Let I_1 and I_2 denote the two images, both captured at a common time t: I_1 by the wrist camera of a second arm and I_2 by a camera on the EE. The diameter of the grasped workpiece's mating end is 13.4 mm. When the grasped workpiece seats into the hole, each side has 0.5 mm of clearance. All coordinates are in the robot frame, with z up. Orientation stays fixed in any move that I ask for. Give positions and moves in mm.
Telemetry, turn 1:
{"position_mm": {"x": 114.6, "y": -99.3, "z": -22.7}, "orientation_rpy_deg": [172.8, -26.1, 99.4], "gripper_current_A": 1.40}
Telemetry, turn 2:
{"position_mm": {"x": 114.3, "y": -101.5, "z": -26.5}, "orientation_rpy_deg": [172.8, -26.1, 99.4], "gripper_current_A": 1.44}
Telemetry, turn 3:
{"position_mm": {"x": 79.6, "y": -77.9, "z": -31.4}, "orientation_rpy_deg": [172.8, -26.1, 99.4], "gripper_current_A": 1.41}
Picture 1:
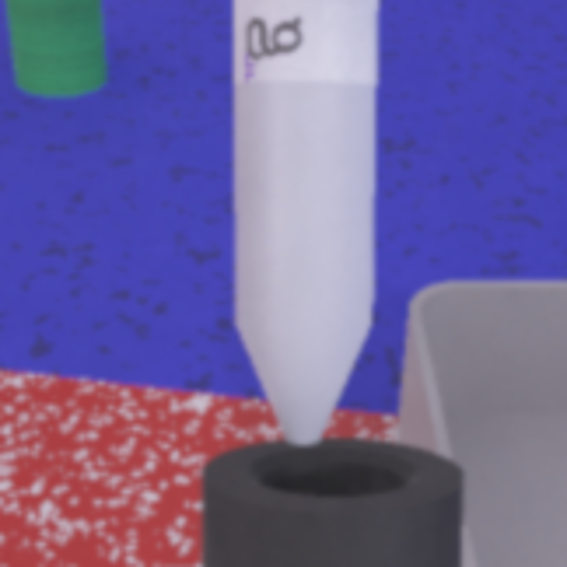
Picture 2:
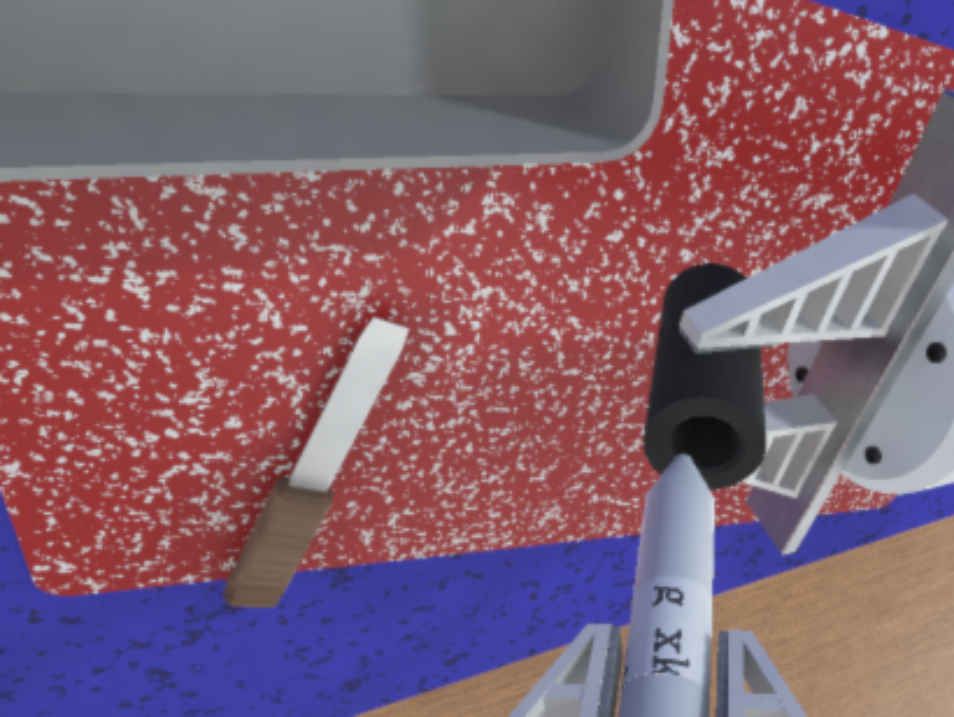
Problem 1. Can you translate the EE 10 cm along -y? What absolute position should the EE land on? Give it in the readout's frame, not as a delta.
{"x": 79.6, "y": -177.9, "z": -31.4}
